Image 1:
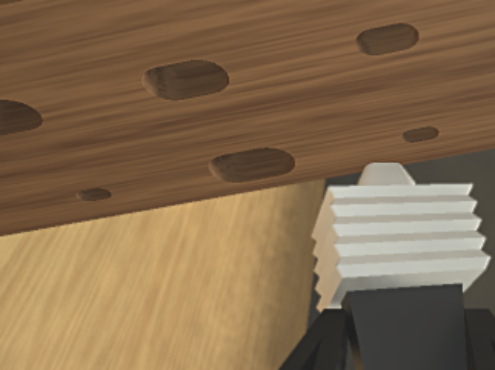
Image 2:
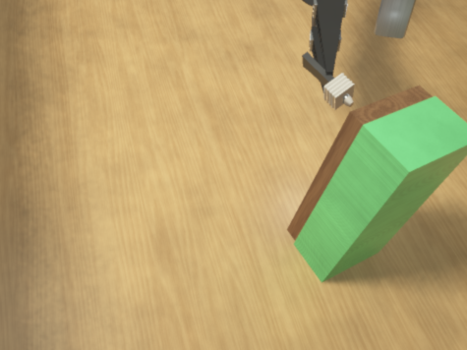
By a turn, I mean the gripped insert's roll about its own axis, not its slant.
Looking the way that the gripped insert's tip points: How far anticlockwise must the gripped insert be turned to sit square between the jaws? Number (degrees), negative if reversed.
+15
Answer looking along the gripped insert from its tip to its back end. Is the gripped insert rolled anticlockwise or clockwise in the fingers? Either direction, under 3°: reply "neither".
anticlockwise
